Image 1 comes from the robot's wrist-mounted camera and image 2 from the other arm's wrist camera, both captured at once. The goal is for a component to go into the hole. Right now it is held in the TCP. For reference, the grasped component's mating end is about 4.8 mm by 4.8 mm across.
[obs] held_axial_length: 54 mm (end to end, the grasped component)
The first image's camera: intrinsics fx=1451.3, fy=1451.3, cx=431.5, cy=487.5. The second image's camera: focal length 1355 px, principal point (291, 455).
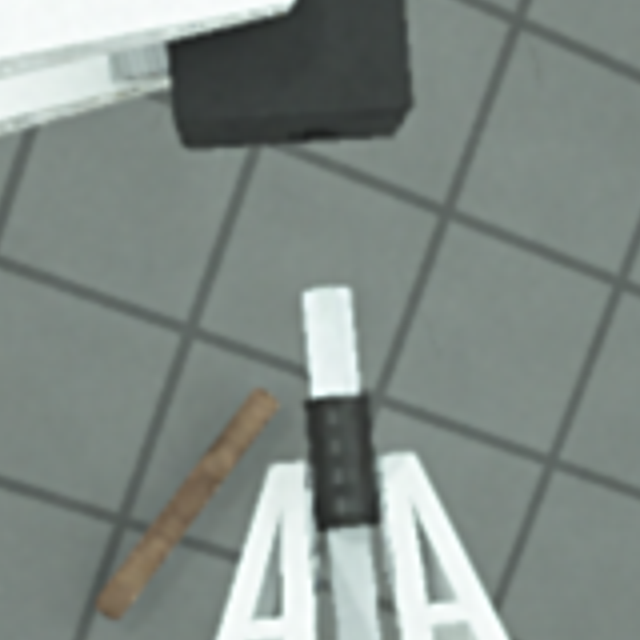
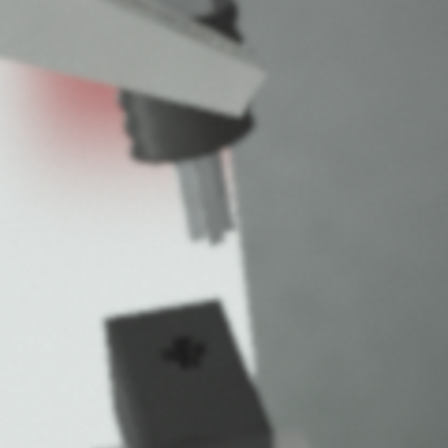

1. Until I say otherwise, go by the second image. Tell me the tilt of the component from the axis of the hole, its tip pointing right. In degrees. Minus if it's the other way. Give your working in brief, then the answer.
Tip at (211, 232)
10 mm back along its center line: (195, 152)
If it were straight, that would be at (208, 150)
The difference has a component of 12.7 px left
At about 10.14 px/mm, that's 12.7 / 10.14 = 1.3 mm
Its back end leans asin(1.3 / 10) = 7° that way, so its tip points right
Final answer: 7
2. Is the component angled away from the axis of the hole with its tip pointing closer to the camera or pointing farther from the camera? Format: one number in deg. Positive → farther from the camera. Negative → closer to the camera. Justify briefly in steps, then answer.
Tip at (211, 232)
10 mm back along its center line: (195, 152)
If it were straight, that would be at (208, 150)
The difference has a component of 1.5 px closer to the camera
At about 5.66 px/mm, that's 1.5 / 5.66 = 0.3 mm
Its back end leans asin(0.3 / 10) = 2° that way, so its tip points farther from the camera
Final answer: 2
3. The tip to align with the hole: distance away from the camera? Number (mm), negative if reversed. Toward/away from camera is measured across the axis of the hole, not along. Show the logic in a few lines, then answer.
The second image: tip at (211, 232), hole at (186, 352)
The first image: tip at (326, 291), hole at (315, 134)
Let g be the gap along the axis, d the offset away from the second image's camera, and s the offset to the right in the second image
s ≈ 3.3 mm
In the second image it looks 12.3 mm out along the axis: 0.75 g + 0.66 d - 0.01 s = 12.3
In the first image it looks -0.3 mm across the axis (right is positive): 0.97 d - 0.26 s = -0.3
Solving: g = 15.9 mm, d = 0.6 mm
Final answer: -0.6
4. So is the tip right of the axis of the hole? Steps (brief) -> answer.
Tip at (211, 232), hole at (186, 352)
Gap along the axis ≈ 15.9 mm
Pushed straight in, it lands at (215, 347)
Its miss has a component of 29.1 px right
Scale that way ≈ 8.92 px/mm
Offset = 29.1 / 8.92 = 3.3 mm
Final answer: Yes
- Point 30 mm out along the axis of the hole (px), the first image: (340, 424)
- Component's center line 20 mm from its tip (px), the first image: (343, 478)
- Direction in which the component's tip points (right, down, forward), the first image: [-0.10, -0.99, 0.04]
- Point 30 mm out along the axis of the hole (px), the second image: (173, 117)
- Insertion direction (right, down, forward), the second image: [-0.01, 0.70, 0.72]
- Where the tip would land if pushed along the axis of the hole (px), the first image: (313, 139)
